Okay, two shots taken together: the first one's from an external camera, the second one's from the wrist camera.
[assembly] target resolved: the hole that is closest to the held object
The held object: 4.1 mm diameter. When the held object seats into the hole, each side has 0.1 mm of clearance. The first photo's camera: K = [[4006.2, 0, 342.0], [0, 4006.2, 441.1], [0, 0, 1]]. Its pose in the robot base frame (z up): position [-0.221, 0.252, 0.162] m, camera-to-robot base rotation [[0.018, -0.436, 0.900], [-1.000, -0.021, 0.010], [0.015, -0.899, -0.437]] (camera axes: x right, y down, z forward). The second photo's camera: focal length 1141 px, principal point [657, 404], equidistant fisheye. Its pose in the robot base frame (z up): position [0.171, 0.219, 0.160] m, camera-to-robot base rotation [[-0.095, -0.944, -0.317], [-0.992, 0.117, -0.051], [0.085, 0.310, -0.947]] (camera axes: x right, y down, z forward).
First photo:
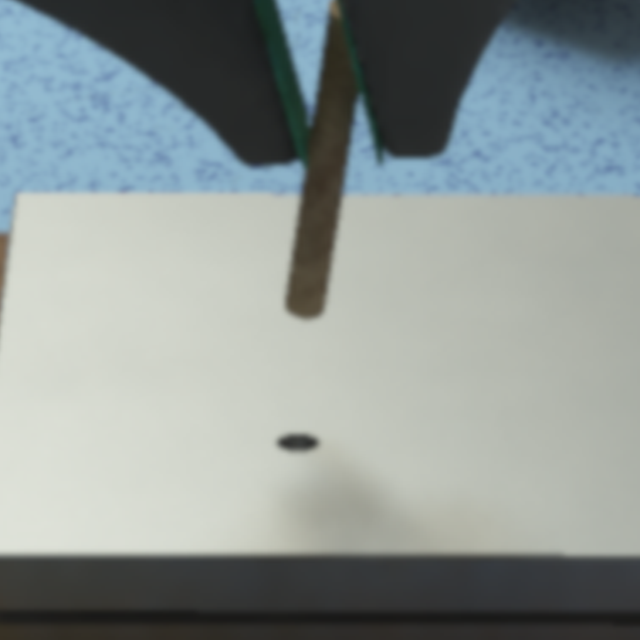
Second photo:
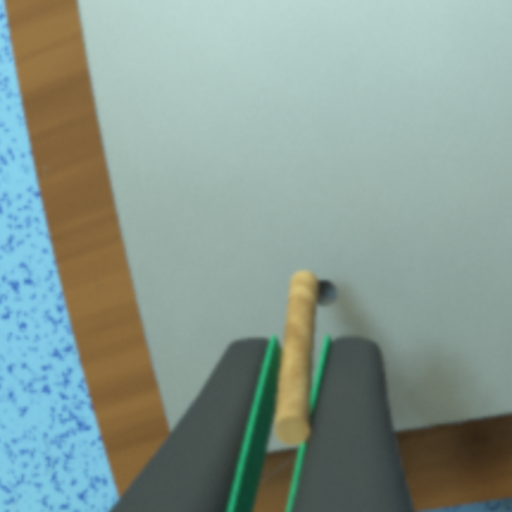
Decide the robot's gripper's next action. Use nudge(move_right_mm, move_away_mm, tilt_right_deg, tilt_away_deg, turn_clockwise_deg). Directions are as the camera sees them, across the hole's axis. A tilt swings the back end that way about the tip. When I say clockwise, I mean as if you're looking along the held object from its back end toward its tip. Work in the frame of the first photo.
nudge(-0.5, -4.3, -6, 17, 0)

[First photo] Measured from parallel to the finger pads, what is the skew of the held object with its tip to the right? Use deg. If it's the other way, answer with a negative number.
-14.1
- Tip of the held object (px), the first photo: [304, 305]
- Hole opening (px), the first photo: [297, 442]
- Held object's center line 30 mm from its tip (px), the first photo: [341, 66]
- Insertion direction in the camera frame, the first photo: [-0.01, 0.90, 0.44]
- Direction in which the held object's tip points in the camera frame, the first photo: [-0.12, 0.73, 0.67]
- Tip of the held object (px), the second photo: [304, 283]
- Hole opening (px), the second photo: [323, 293]
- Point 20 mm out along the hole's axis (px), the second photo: [295, 324]
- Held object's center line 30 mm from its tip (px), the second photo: [294, 398]
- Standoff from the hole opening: 13 mm
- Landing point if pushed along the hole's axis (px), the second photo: [321, 265]
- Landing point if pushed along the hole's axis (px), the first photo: [303, 424]
